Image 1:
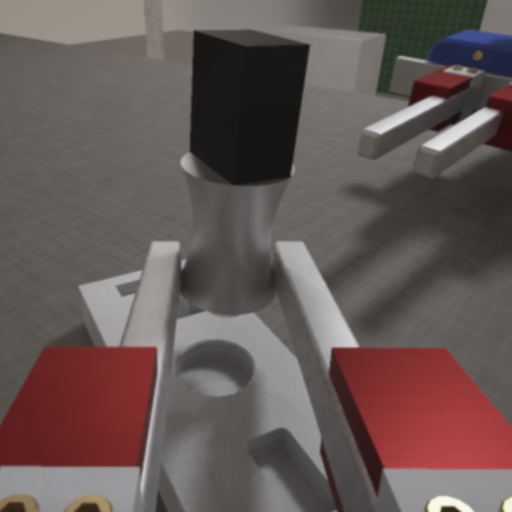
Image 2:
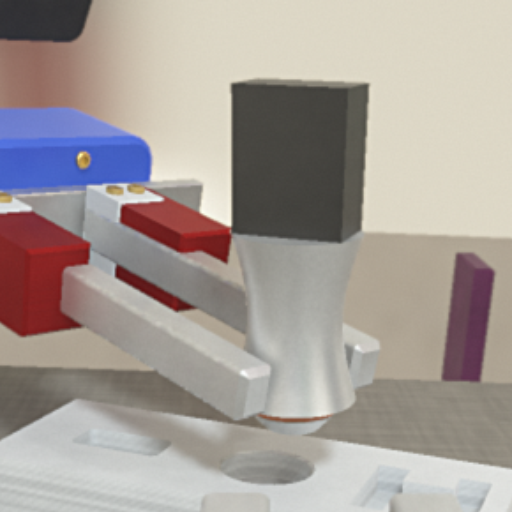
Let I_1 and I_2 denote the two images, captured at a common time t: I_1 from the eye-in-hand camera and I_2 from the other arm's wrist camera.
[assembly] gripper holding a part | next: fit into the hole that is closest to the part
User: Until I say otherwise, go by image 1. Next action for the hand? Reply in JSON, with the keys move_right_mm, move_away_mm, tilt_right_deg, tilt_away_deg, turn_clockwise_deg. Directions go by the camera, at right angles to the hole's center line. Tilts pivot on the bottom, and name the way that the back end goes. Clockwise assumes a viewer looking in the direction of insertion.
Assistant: {"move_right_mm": -2.7, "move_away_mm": -11.6, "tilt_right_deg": -3, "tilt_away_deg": 0, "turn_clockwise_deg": 0}
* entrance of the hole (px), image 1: x=215, y=365
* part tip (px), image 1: x=225, y=305
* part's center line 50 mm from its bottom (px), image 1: x=238, y=153
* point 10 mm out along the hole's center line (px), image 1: x=215, y=341
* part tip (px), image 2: x=292, y=425
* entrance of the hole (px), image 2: x=266, y=466
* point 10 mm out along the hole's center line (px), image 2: x=268, y=430
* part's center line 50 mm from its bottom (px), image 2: x=297, y=218
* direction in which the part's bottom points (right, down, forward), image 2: [-0.02, 0.89, 0.45]
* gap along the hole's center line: 15.3 mm
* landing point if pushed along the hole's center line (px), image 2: x=288, y=482
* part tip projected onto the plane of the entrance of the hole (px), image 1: x=224, y=341
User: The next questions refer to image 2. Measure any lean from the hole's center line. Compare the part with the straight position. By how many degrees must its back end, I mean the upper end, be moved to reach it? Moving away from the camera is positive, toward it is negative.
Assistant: +2°
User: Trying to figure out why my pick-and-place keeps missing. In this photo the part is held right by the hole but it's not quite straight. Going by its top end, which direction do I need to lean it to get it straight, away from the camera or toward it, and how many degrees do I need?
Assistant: Away from the camera, 2°
